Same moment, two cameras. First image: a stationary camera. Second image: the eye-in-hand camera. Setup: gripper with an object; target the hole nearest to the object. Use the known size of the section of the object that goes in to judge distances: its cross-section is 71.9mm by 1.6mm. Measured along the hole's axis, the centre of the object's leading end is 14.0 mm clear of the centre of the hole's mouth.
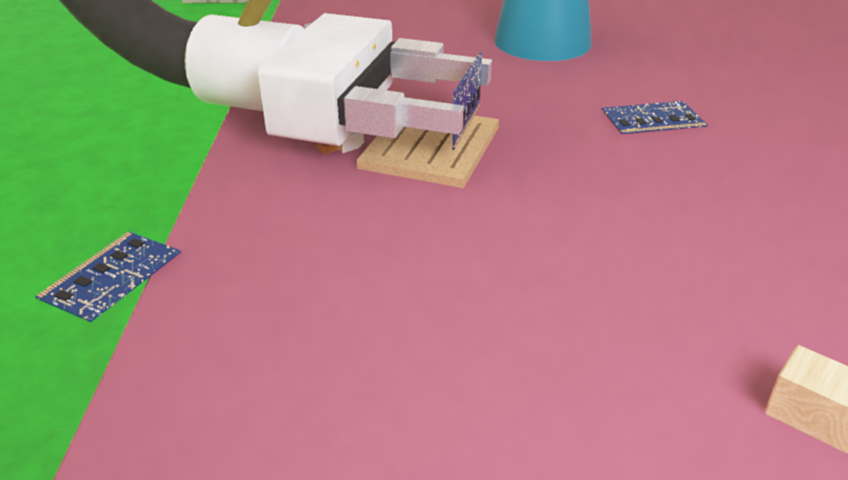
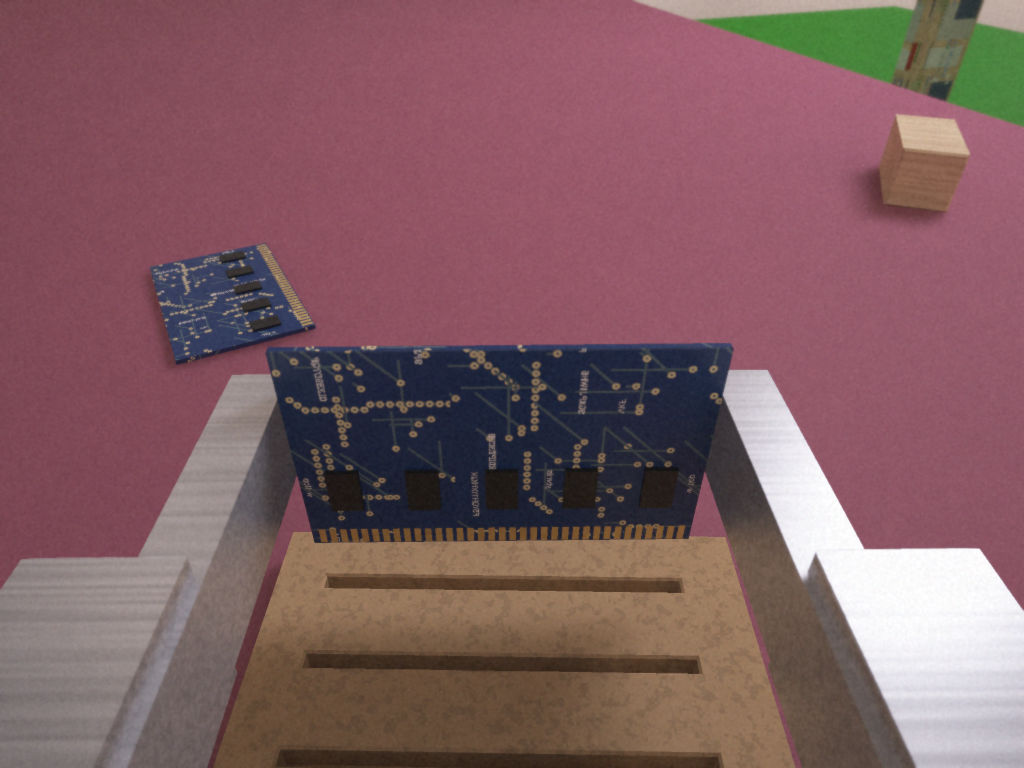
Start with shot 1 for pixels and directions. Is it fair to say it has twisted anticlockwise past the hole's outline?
Yes
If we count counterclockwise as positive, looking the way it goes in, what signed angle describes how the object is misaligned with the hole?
2°
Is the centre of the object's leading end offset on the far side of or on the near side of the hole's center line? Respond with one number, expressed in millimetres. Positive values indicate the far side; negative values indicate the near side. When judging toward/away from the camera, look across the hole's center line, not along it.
0
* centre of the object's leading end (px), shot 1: x=466, y=127
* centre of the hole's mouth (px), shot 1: x=466, y=143
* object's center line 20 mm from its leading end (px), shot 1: x=467, y=102
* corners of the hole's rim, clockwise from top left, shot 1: x=477, y=122, x=481, y=122, x=453, y=167, x=449, y=167
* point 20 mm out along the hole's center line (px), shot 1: x=467, y=119
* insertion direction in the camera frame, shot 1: [0.00, 0.81, 0.59]
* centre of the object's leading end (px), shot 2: x=501, y=538
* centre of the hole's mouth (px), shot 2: x=502, y=583
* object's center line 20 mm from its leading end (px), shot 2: x=501, y=462
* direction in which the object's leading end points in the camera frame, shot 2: [0.00, 0.79, 0.61]
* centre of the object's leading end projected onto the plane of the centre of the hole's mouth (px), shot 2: x=502, y=583
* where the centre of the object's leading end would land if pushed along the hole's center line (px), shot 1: x=466, y=143
